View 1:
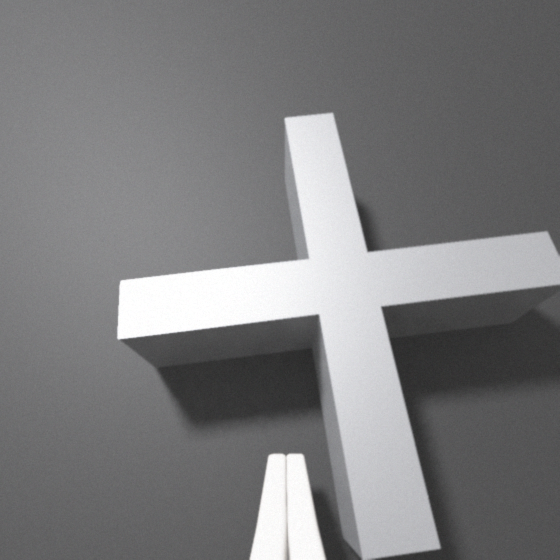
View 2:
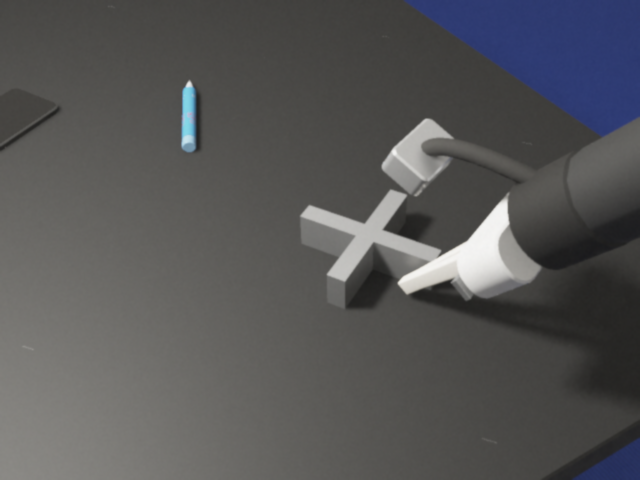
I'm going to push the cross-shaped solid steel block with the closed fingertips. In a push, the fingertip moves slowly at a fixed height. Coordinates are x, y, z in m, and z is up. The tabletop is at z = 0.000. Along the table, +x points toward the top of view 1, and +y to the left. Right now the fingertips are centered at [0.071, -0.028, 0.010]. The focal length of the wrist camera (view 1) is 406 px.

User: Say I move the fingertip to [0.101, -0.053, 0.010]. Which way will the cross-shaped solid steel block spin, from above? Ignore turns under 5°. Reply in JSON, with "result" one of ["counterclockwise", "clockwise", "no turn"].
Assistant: {"result": "counterclockwise"}
